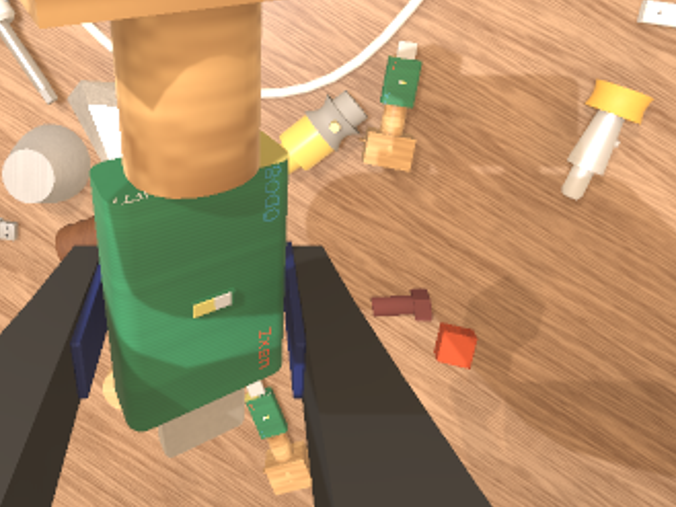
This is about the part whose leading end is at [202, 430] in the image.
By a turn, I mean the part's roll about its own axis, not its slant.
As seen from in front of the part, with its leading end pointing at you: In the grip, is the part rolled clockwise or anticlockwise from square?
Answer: Clockwise
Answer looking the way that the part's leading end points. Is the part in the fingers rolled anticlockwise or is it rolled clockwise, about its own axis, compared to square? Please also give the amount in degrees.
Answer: Anticlockwise, 27.3 degrees
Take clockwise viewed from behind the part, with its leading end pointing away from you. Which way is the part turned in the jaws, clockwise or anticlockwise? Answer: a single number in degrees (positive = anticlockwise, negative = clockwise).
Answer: +27.3
